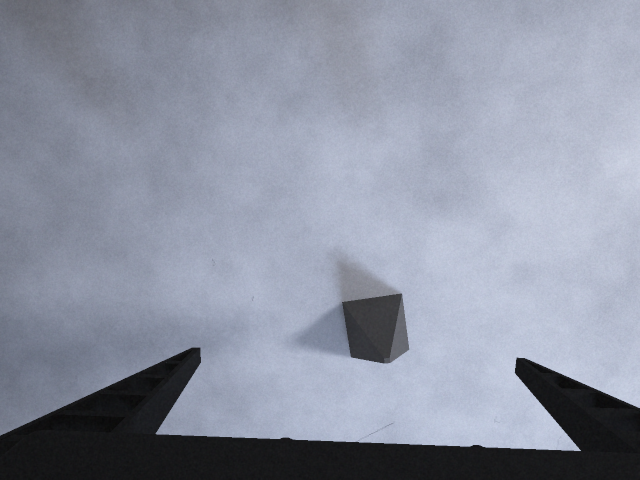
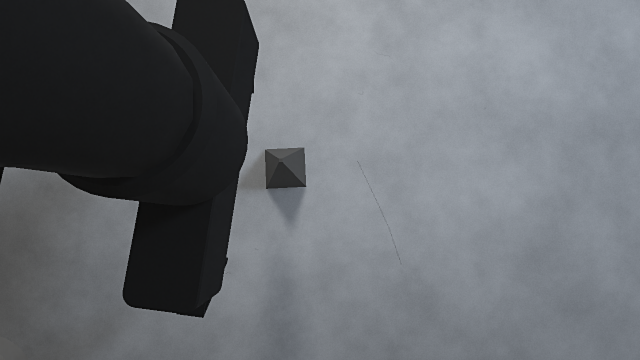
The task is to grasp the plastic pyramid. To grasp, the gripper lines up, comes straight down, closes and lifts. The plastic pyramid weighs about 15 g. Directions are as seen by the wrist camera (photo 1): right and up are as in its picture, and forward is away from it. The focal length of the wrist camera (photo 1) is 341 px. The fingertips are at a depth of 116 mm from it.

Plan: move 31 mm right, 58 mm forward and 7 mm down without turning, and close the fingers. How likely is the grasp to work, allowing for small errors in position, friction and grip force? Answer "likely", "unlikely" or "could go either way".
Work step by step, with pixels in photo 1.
Open fingertips: (300, 331) and (512, 337)
Their height above the table: 23 mm
Way in: clear.
The fingers overlap it by 13 mm from their tips.
Width at the pads: 16 mm
Once gripped, the pads press on it about 25° from head-on.
Weight: about 15 g
Center of mass: (378, 333), 5 mm horizontally from the middle of where it's gripped
The pads can hold that.
Answer: likely

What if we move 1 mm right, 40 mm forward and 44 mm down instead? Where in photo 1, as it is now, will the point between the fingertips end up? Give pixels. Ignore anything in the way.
(350, 425)

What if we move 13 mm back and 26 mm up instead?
(360, 290)
